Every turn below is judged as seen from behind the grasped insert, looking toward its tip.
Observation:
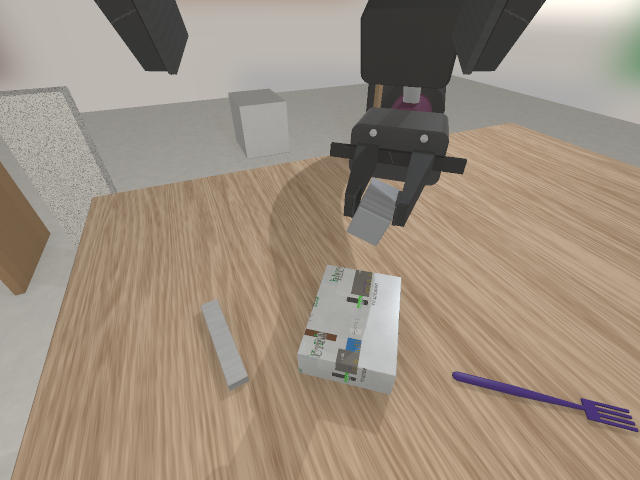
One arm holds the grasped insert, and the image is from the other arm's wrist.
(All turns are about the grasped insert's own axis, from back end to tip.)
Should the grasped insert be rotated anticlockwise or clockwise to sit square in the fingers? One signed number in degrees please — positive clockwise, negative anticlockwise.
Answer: 18.4

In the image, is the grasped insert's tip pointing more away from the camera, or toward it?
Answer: Toward

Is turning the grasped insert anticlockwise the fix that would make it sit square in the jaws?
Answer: No
